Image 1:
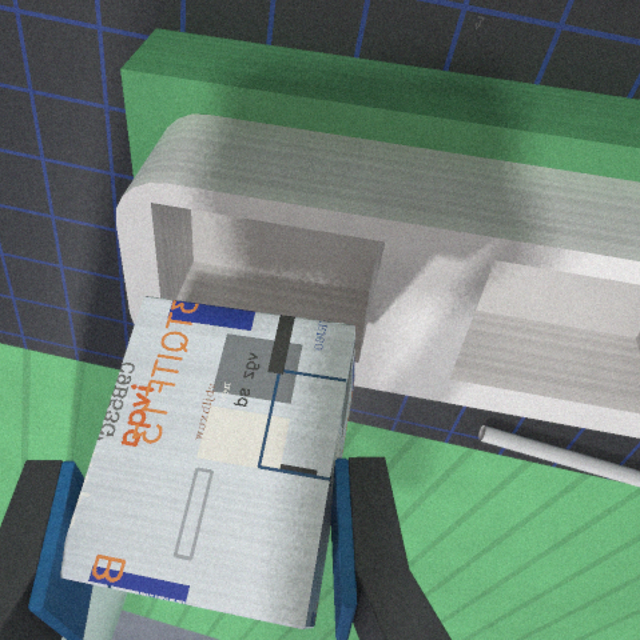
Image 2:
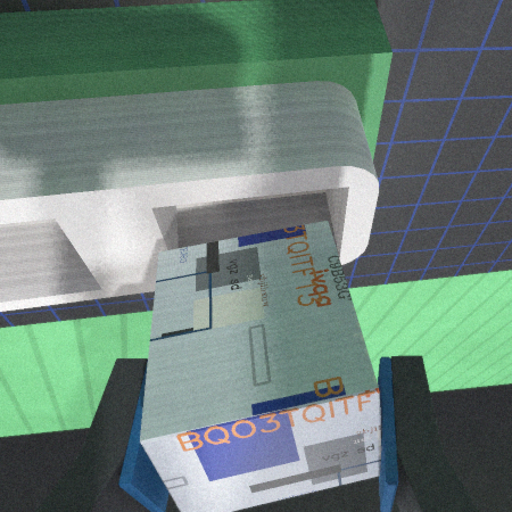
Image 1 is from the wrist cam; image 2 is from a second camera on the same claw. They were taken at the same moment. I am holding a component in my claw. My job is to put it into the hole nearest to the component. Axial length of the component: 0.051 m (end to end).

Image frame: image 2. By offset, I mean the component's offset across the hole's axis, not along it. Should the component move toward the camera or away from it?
away

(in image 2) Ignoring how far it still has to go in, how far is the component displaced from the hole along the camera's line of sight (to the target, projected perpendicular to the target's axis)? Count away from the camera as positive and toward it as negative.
-2 mm

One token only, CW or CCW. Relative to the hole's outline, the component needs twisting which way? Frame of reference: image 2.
CW

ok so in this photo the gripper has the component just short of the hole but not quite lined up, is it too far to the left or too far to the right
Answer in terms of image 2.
too far to the left

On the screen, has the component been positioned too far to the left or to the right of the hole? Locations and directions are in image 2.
It has been positioned too far to the left.

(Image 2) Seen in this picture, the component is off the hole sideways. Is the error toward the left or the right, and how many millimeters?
Toward the left, 2 mm

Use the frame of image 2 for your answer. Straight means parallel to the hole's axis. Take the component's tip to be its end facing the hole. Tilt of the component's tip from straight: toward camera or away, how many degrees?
Away, 21°

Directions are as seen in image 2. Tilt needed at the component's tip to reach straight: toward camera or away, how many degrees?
Toward, 21°
